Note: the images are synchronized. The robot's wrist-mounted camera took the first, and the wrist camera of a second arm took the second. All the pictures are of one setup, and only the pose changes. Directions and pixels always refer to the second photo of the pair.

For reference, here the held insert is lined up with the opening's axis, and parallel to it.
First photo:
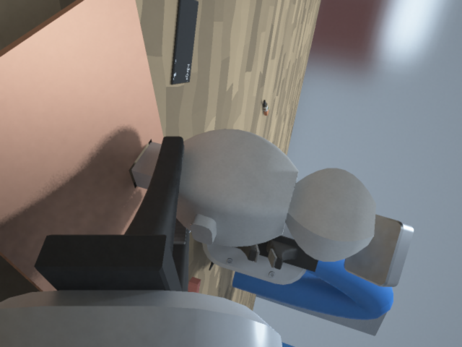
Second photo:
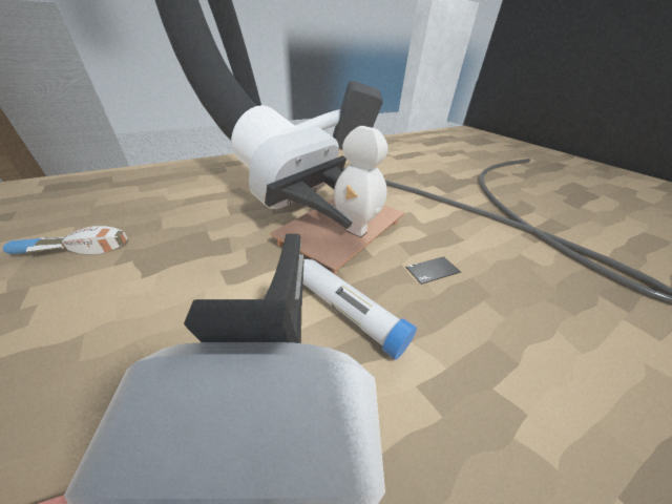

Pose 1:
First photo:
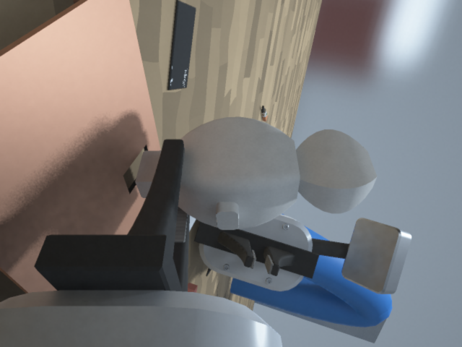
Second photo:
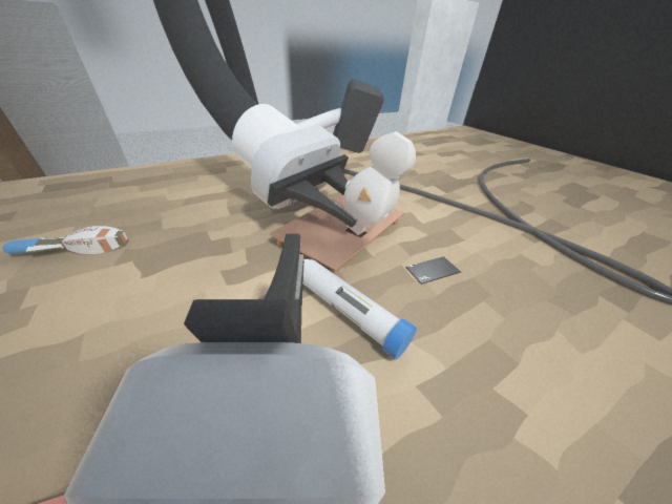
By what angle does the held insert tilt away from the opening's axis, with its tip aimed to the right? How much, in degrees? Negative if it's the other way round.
-17.1
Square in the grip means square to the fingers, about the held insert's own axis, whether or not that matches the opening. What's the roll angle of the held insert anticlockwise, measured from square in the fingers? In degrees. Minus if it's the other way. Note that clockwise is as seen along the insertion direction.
-1.2
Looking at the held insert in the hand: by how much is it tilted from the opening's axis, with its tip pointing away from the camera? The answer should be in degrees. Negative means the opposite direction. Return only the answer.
+7.3

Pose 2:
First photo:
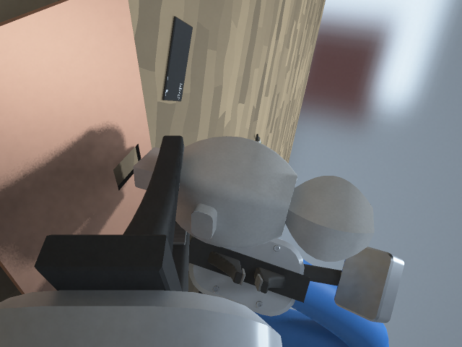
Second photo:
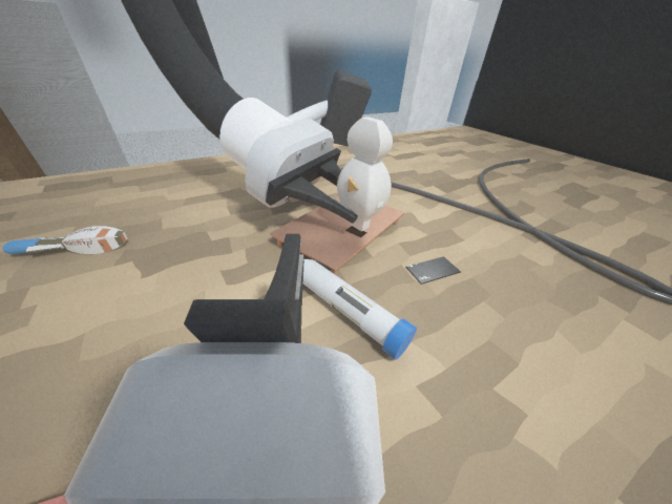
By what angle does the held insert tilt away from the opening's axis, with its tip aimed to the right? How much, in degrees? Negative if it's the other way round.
-0.5
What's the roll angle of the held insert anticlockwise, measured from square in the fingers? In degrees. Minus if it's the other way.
-15.3
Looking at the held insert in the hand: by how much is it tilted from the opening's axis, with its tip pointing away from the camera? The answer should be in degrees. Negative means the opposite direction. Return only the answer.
+1.1

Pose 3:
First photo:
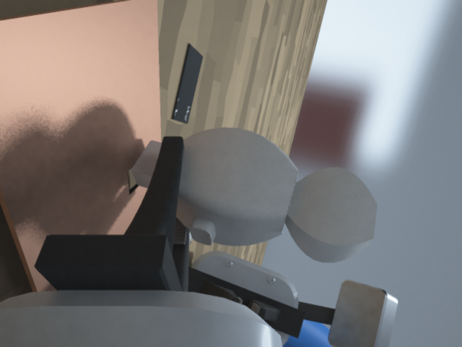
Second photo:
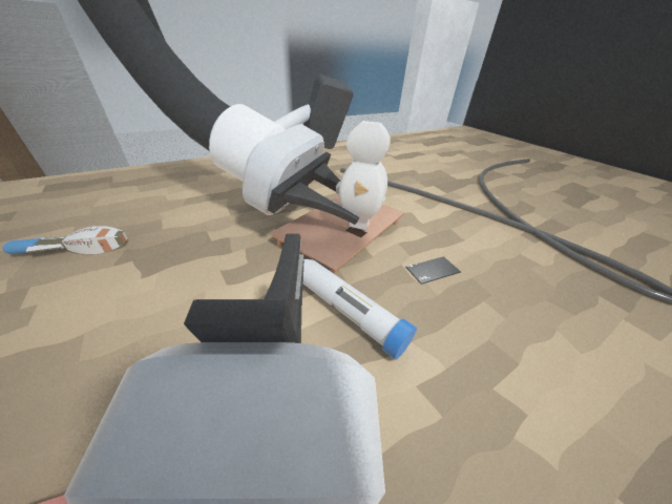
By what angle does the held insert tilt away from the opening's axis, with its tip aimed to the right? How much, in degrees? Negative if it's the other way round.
0.0
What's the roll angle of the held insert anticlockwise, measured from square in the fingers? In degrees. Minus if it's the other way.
+4.4
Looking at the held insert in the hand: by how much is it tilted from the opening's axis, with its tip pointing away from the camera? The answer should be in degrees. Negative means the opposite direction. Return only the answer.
0.0
